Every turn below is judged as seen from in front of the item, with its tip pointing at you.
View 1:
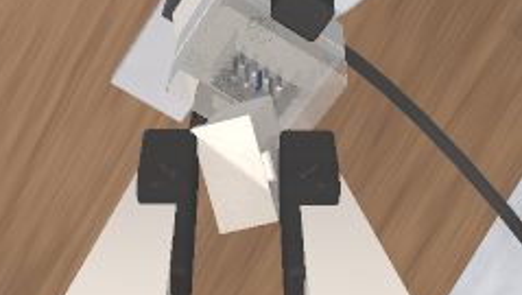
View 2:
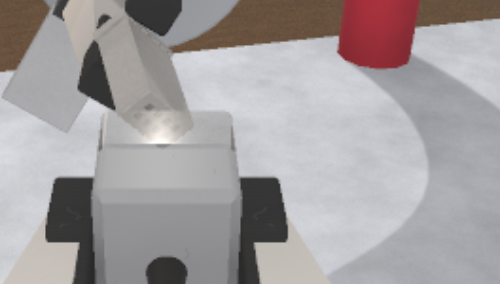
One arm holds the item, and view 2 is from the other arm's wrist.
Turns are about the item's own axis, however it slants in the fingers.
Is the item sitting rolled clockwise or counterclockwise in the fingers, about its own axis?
clockwise

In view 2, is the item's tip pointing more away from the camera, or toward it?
toward

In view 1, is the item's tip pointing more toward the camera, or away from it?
away
